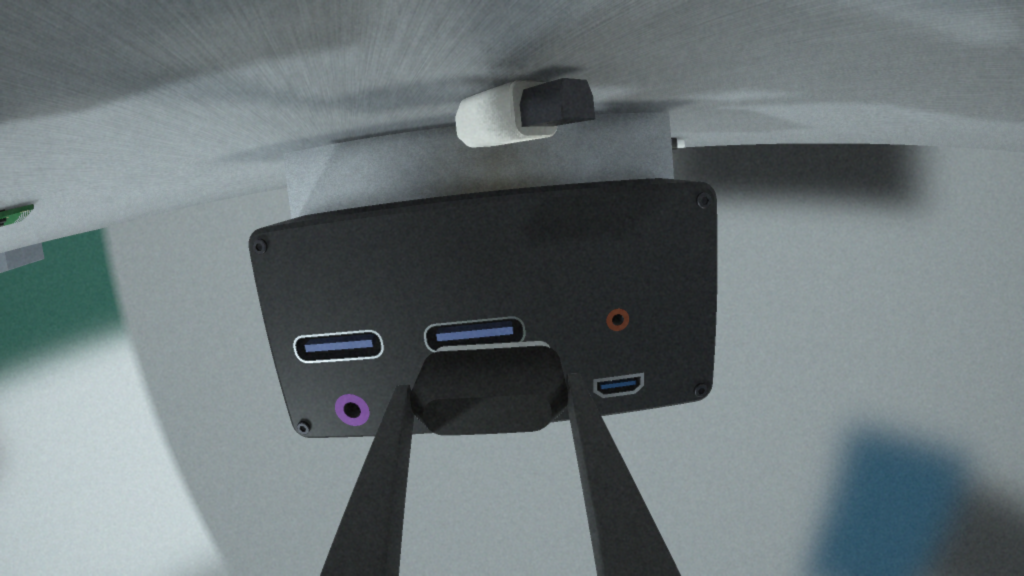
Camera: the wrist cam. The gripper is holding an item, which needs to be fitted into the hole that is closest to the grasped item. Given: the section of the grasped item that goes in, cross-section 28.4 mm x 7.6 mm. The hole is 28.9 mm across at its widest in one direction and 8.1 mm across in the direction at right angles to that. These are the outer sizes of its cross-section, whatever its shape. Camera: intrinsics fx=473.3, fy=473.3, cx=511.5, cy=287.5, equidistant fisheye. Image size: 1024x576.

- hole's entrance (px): (474, 335)
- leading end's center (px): (492, 358)
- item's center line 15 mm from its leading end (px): (489, 385)
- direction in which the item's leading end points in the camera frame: [0.00, -0.25, 0.97]
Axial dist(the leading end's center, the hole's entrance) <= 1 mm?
no
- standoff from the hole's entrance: 26 mm
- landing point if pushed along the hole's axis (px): (492, 323)
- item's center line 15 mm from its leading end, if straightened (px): (492, 385)
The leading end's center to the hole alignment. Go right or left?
left
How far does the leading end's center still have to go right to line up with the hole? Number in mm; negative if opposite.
-5
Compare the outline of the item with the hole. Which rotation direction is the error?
Clockwise
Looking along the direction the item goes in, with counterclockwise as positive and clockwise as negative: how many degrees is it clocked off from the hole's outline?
-1.7°
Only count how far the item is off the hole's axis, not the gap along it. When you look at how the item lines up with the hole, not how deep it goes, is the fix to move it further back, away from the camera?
Yes
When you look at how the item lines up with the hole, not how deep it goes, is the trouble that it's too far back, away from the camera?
No
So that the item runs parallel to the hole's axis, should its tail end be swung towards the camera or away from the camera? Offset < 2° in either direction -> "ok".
ok
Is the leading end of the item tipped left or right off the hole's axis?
right
